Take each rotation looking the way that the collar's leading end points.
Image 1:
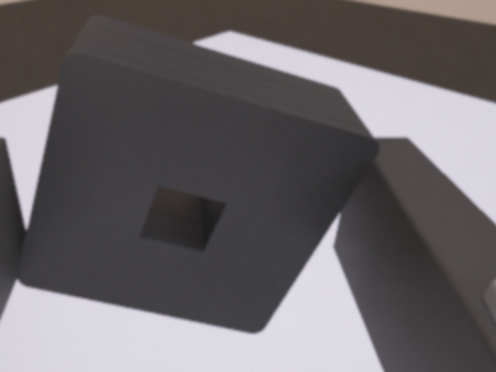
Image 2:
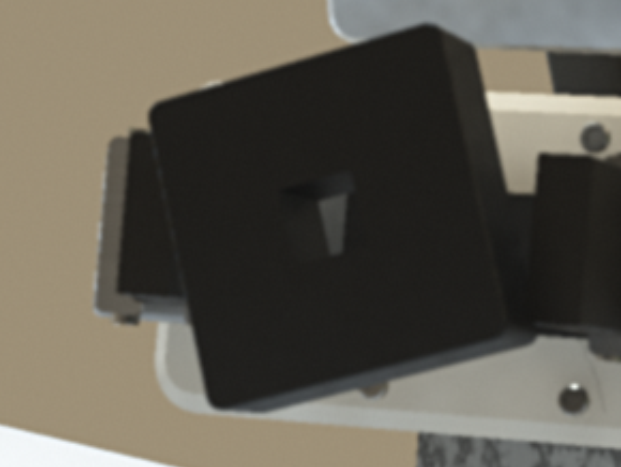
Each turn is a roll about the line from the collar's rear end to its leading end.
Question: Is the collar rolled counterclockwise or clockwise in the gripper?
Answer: clockwise
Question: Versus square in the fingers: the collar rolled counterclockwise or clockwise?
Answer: clockwise
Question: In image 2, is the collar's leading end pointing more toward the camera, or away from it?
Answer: toward
